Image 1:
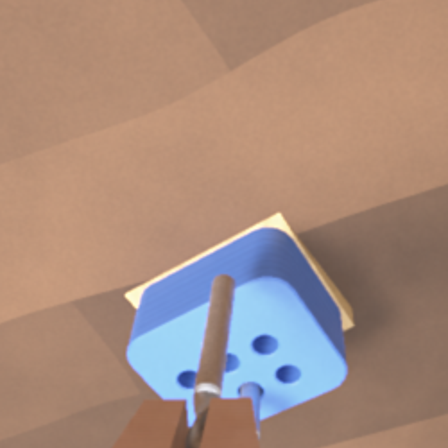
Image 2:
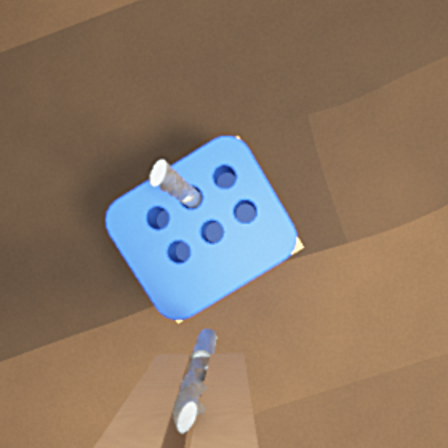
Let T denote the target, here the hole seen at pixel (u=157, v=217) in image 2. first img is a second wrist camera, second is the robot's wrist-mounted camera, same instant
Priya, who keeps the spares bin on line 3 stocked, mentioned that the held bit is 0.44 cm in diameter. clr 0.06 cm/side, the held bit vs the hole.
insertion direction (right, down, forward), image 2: [-0.03, -0.15, 0.99]
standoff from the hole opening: 6.5 mm
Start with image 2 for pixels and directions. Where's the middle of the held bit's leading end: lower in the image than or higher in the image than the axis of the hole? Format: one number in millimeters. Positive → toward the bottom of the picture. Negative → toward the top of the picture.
28.7
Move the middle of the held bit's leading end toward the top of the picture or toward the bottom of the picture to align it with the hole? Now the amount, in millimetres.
28.7 mm up
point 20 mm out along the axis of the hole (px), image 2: (142, 213)
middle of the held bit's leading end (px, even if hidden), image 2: (207, 337)
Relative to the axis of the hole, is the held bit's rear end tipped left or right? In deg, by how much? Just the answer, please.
2° right
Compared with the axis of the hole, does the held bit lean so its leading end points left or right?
left
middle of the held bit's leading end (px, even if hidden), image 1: (224, 282)
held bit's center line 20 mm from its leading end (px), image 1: (214, 351)
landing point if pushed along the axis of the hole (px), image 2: (209, 333)
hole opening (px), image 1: (288, 375)
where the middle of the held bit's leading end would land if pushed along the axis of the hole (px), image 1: (226, 263)
